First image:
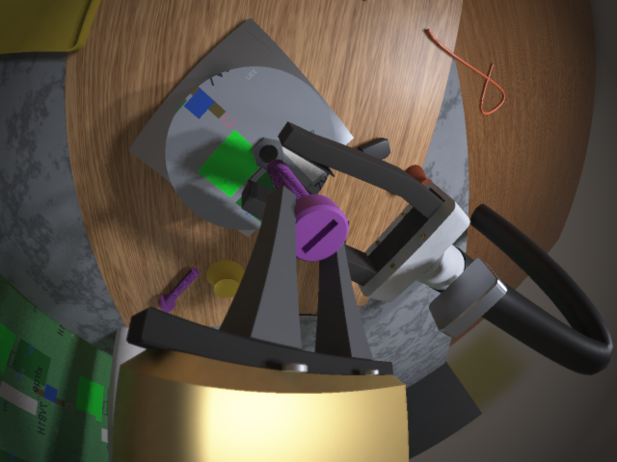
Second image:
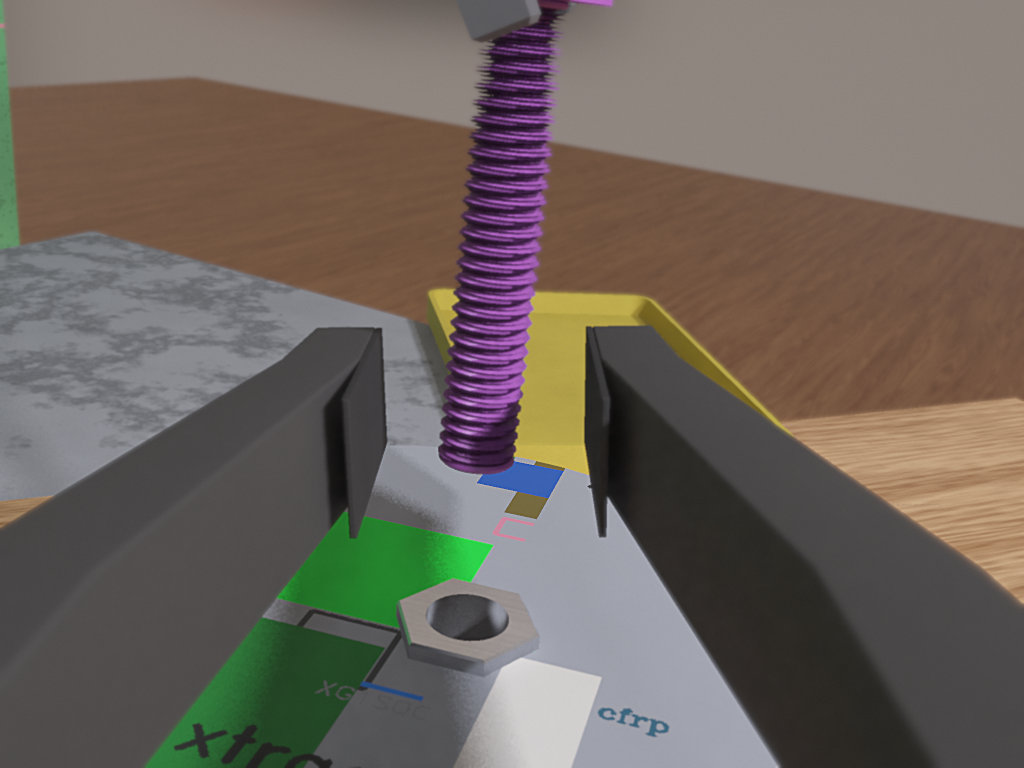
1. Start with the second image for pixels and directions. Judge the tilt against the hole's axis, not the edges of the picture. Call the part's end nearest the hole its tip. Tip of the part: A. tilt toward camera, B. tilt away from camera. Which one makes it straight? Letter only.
B

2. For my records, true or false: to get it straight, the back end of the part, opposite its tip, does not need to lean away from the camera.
True

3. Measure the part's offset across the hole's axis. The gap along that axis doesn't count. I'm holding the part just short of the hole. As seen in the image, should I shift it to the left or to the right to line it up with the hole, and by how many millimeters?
To the right, 0.9 mm
